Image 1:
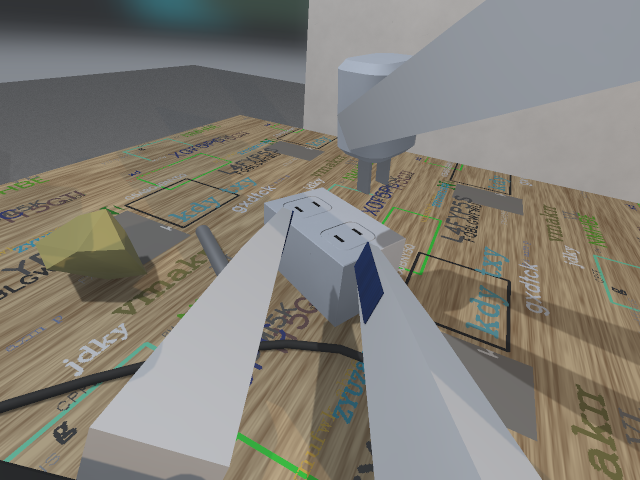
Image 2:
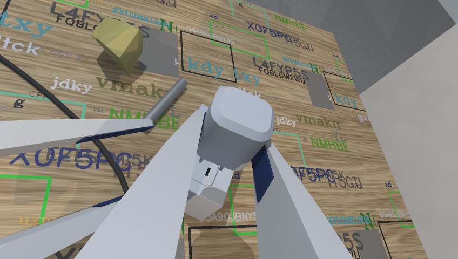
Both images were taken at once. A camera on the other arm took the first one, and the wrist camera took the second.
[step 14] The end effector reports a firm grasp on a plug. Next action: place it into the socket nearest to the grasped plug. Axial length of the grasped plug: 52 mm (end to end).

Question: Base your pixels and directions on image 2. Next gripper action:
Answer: Swing the plug's tail end 5° right and 3° down in the image, pivoting on its tip. Roll it 5° clockwise, as seen from its tail end. Shift the plug 4 mm right and 11 mm up in the image. Then push it straight in.
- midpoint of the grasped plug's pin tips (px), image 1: (372,187)
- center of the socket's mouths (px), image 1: (348,235)
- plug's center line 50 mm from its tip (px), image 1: (382,64)
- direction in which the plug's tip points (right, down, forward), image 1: [0.01, 0.82, 0.58]
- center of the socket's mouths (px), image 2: (199,167)
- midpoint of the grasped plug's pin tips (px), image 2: (211,162)
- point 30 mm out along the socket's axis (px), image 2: (217,149)
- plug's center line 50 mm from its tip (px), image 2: (244,111)
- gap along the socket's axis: 32 mm
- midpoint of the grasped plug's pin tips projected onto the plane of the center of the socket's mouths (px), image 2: (192,181)
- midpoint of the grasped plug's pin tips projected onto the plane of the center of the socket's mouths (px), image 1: (362,246)
